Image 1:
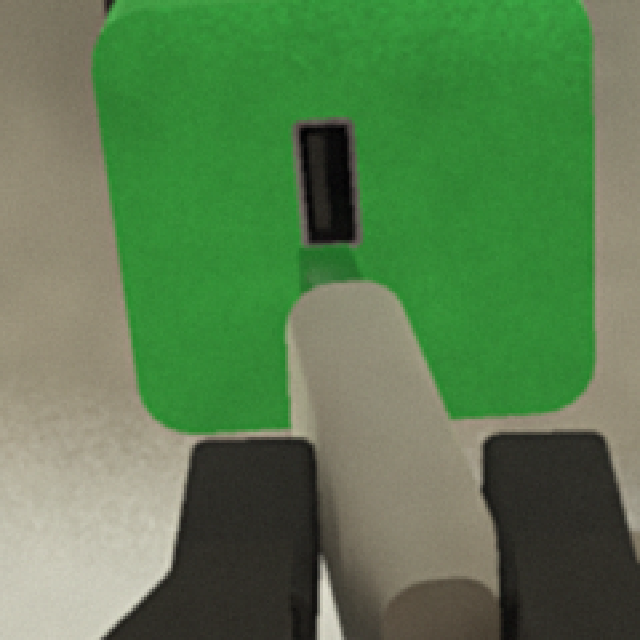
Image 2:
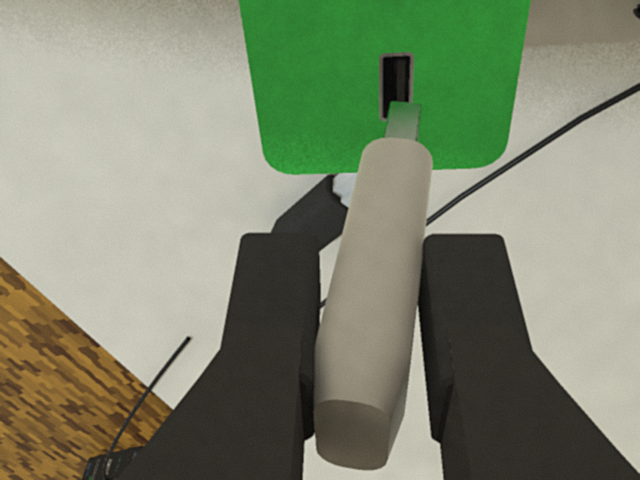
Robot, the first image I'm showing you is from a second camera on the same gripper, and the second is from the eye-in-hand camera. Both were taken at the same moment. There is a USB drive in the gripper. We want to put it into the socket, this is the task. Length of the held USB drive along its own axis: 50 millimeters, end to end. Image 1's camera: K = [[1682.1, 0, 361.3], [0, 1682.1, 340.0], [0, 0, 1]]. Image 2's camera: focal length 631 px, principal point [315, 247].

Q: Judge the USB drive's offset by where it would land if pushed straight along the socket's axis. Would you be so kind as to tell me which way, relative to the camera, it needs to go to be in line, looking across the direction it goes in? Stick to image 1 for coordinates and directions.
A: Toward the camera
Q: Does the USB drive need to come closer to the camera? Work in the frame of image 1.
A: Yes.
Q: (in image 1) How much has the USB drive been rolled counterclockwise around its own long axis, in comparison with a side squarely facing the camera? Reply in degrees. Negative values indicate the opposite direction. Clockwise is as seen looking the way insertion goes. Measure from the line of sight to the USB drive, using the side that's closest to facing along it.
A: -14
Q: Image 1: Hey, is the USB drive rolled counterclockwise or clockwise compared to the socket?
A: clockwise
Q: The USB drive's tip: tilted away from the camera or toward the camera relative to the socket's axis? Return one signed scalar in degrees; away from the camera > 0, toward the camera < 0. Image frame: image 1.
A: 1
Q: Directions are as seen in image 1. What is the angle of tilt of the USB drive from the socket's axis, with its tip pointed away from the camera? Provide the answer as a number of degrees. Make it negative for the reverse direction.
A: 1
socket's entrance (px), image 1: [327, 184]
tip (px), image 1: [325, 308]
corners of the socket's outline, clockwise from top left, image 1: [297, 126], [347, 122], [356, 241], [308, 244]
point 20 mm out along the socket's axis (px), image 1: [323, 271]
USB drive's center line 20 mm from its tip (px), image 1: [362, 420]
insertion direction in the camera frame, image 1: [0.00, -0.45, 0.89]
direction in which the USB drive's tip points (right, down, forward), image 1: [-0.16, -0.44, 0.89]
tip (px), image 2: [403, 136]
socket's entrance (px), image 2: [396, 88]
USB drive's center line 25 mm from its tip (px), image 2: [383, 251]
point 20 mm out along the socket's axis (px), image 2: [402, 153]
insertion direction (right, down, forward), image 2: [0.04, -0.69, 0.72]
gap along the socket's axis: 20 mm
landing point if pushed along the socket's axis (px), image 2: [396, 70]
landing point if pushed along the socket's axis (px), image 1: [329, 217]
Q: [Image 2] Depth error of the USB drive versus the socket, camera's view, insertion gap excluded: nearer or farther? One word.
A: nearer
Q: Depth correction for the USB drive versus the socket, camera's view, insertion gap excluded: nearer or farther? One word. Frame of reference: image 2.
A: farther
